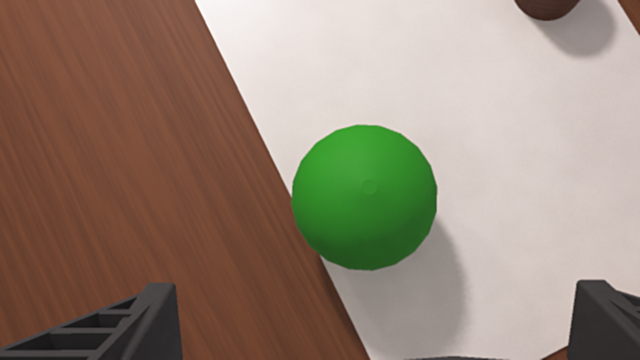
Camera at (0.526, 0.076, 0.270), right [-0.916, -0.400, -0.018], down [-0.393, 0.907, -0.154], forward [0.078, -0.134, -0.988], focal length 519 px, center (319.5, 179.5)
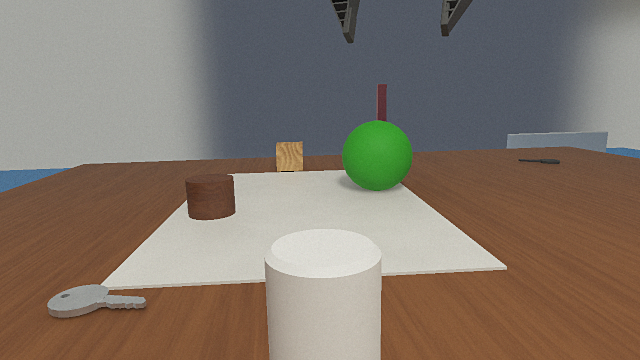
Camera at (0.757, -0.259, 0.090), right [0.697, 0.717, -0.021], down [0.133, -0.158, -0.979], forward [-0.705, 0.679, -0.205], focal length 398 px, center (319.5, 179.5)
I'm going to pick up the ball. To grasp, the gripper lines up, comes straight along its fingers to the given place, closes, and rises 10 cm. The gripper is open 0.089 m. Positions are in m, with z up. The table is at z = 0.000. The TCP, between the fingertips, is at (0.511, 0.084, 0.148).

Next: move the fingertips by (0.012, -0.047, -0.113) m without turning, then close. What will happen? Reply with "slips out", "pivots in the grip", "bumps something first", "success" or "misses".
success

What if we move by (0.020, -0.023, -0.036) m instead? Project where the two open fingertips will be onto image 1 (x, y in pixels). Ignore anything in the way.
(188, 212) and (479, 209)

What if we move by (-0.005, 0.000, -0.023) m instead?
(220, 319) and (548, 317)

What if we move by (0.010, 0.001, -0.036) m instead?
(182, 295) and (481, 293)

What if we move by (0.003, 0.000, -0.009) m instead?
(180, 312) and (541, 310)
